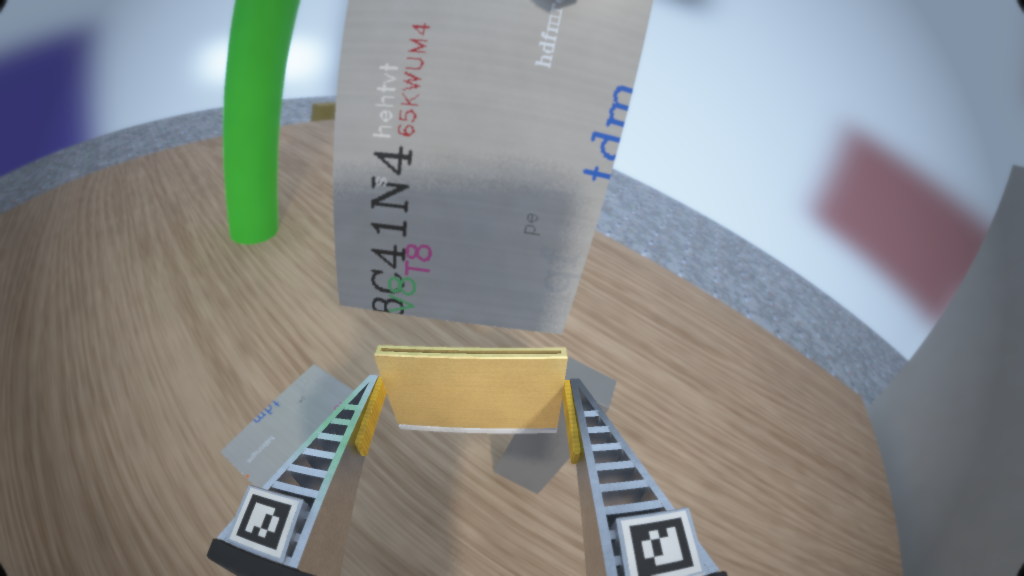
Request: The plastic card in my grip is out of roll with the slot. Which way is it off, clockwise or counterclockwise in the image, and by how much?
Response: Counterclockwise, by 2.2°.
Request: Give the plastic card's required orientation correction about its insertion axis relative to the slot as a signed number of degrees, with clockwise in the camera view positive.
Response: 2.2°
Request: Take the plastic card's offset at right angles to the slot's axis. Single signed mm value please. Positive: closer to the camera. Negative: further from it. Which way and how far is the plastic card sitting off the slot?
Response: 11.1
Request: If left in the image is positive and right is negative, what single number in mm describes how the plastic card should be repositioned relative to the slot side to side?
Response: -3.9 mm
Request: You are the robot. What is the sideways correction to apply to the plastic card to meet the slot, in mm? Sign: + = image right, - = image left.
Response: +3.9 mm
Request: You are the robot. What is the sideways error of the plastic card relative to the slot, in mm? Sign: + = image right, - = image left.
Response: -3.9 mm
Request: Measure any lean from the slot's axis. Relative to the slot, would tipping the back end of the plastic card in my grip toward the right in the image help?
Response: No
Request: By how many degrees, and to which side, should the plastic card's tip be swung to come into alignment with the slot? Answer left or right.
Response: 10.4 degrees, right
